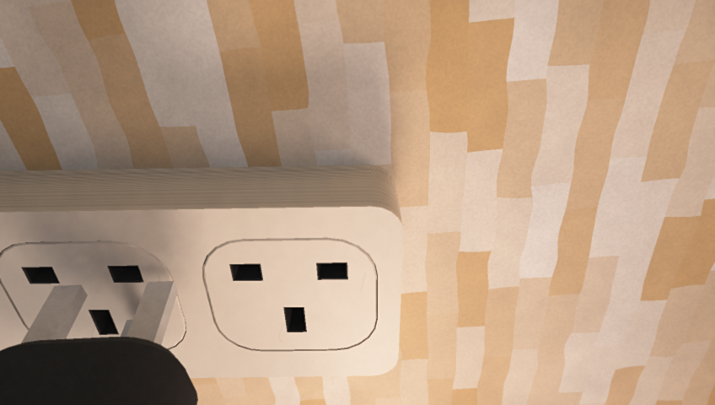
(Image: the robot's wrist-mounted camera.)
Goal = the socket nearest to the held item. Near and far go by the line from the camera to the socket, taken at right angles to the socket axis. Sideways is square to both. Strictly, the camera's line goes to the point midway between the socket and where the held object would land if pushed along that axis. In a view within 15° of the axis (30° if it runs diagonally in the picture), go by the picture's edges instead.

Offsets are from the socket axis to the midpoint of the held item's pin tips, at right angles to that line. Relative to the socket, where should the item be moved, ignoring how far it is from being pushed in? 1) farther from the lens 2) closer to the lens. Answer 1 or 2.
1
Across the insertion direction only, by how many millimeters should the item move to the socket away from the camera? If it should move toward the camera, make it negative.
+7 mm
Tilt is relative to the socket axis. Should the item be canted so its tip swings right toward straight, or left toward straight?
Right
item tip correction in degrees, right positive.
9
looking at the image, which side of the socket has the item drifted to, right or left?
right
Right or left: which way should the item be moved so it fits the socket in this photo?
left
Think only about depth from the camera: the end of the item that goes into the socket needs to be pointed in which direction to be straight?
Away from the camera
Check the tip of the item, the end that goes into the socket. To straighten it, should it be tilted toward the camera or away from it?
Away from it
